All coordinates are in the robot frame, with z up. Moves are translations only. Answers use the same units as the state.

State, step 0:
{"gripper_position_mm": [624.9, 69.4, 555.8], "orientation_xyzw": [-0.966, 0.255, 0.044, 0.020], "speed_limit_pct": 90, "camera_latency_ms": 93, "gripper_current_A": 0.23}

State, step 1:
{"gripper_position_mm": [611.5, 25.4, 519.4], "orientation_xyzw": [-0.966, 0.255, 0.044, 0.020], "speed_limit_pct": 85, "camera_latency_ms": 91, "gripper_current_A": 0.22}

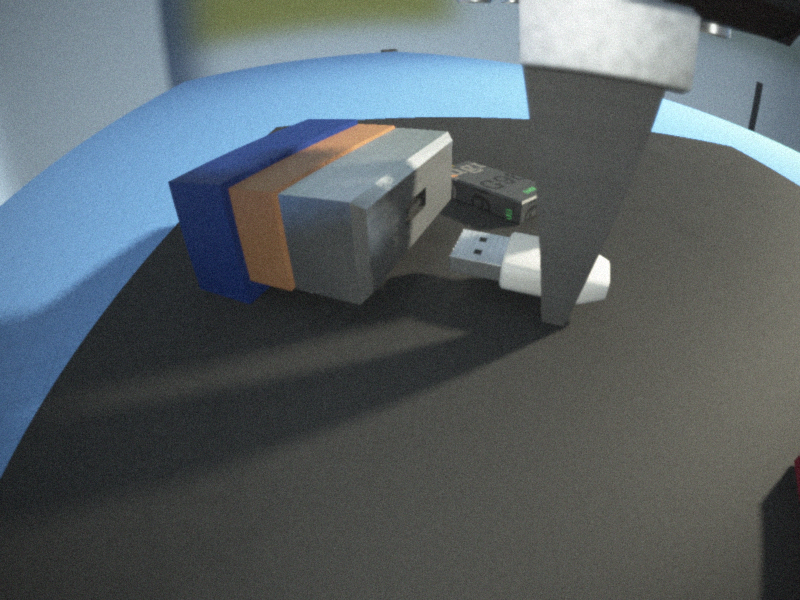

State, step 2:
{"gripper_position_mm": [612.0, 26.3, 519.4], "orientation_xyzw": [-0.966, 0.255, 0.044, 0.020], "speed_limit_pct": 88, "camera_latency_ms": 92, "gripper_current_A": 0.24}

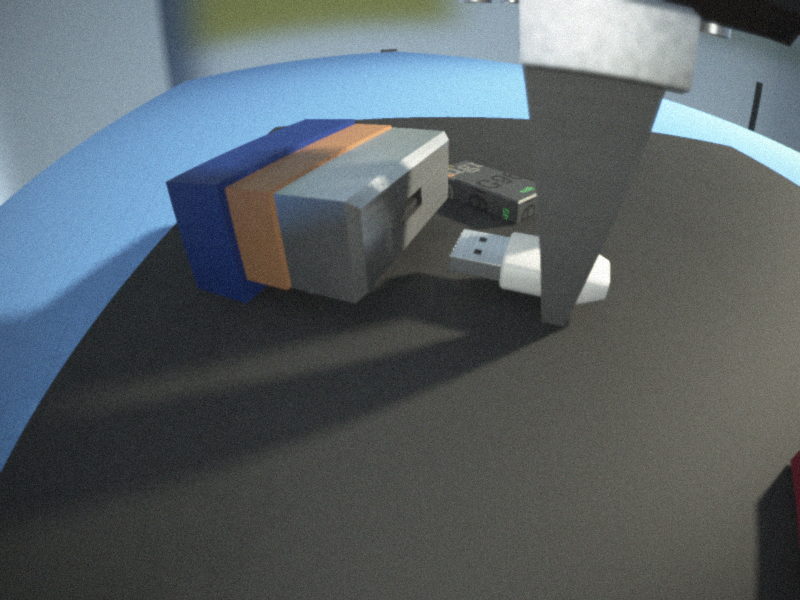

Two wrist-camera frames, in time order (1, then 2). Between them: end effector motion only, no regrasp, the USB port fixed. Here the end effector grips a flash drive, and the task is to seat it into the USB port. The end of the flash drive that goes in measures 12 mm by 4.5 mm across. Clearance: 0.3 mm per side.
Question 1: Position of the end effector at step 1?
[611.5, 25.4, 519.4]

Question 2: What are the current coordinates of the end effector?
[612.0, 26.3, 519.4]

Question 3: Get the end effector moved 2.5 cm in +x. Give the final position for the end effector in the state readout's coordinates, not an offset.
[637.0, 26.3, 519.4]
